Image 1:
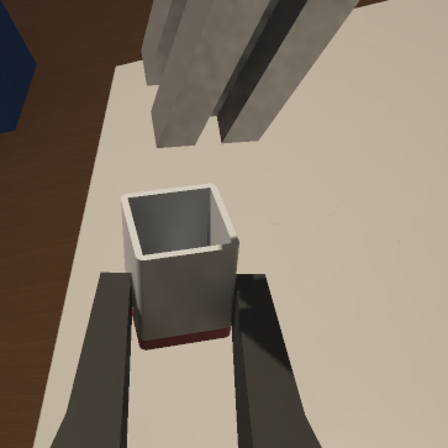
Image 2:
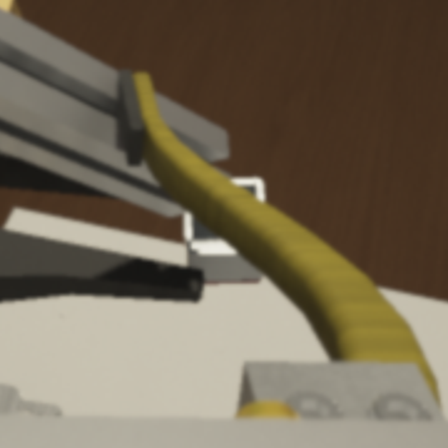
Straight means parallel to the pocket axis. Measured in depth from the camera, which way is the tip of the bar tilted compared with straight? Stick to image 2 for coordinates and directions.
Away from the camera
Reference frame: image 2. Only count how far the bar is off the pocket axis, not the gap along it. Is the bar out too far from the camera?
No
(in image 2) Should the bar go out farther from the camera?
Yes
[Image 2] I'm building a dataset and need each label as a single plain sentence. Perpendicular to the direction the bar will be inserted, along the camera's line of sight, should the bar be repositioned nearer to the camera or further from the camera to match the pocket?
It should be repositioned further from the camera.
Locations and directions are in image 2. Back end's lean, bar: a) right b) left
b
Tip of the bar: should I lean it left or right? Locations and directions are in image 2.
Left.
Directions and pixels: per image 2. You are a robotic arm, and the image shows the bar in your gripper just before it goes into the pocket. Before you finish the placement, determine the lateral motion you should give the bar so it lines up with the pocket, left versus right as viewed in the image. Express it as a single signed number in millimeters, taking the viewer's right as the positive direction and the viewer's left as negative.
+6.1 mm
